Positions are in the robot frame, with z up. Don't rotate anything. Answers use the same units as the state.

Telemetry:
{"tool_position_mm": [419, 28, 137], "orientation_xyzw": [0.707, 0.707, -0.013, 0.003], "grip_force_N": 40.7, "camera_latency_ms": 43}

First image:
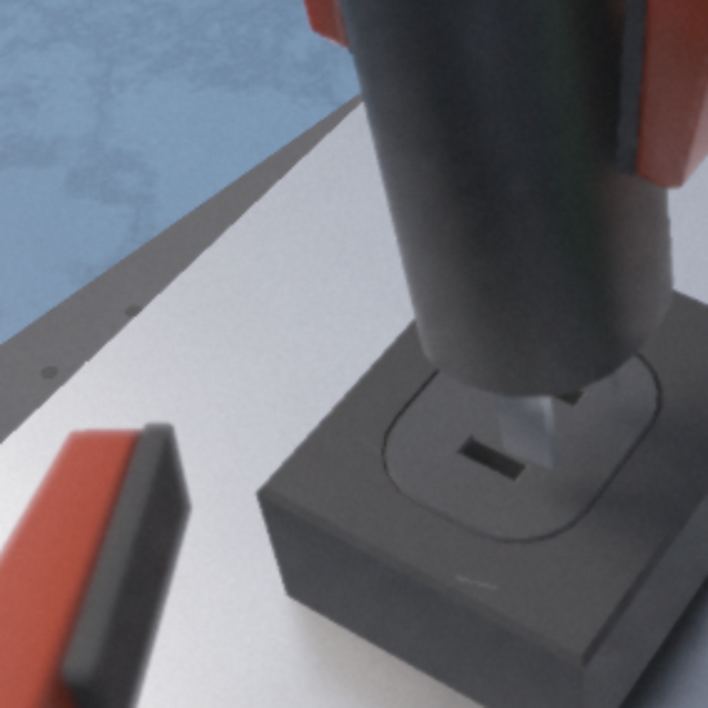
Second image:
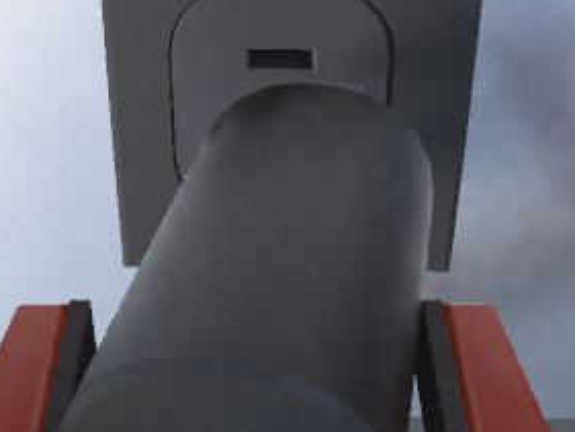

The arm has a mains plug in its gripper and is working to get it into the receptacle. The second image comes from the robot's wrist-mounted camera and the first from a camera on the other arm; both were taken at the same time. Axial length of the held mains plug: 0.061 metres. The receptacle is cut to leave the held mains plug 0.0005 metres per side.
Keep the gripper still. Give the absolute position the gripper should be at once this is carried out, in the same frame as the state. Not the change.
[419, 28, 137]
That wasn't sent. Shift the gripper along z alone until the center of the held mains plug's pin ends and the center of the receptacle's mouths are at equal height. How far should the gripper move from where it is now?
[0, 0, -5]
